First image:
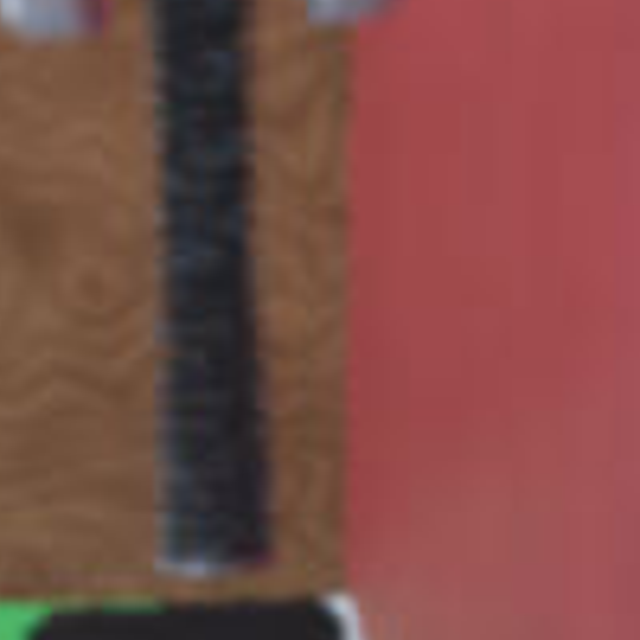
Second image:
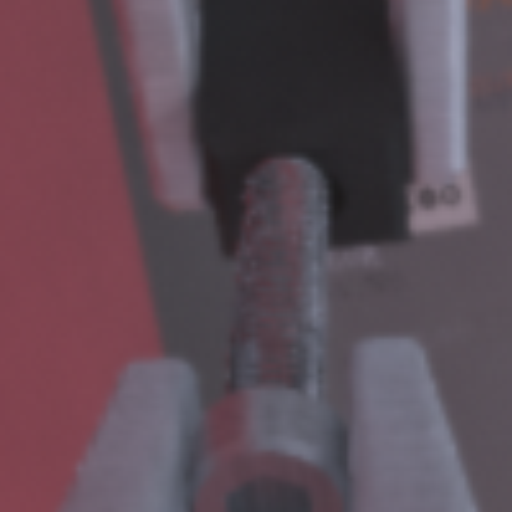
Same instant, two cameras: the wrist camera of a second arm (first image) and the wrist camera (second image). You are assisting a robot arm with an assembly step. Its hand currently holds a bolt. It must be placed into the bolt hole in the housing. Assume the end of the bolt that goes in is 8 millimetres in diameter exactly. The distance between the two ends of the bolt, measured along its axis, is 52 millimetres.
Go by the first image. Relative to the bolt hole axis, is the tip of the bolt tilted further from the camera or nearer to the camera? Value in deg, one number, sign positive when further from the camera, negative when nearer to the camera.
18

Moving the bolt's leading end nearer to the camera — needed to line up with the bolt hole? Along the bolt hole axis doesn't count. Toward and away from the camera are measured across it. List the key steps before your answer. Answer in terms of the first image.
The first image: tip at x=219, y=565, bolt hole at x=208, y=616
The second image: tip at x=285, y=191, bolt hole at x=299, y=200
Let g be the gap along the axis, d the offset away from the first image's camera, and s the offset to the right in the first image
s ≈ 0.8 mm
In the first image it looks 3.1 mm out along the axis: 0.99 g - 0.14 d = 3.1
In the second image it looks -0.9 mm out along the axis: 0.71 g + 0.7 d + 0.09 s = -0.9
Solving: g = 2.6 mm, d = -4.0 mm
Answer: no
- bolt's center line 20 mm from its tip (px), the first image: x=208, y=239
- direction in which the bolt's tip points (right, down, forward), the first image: [0.03, 0.99, 0.12]
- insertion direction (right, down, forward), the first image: [0.04, 0.98, -0.20]
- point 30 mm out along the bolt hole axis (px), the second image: x=312, y=443
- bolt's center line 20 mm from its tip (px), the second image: x=280, y=295
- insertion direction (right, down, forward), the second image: [-0.05, -0.70, 0.71]
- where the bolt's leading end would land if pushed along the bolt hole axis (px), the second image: x=284, y=172
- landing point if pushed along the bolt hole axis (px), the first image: x=220, y=607

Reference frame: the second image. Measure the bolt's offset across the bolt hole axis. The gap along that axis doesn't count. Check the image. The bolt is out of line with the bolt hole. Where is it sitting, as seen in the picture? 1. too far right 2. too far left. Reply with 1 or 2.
2

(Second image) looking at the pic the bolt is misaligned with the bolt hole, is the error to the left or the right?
to the left
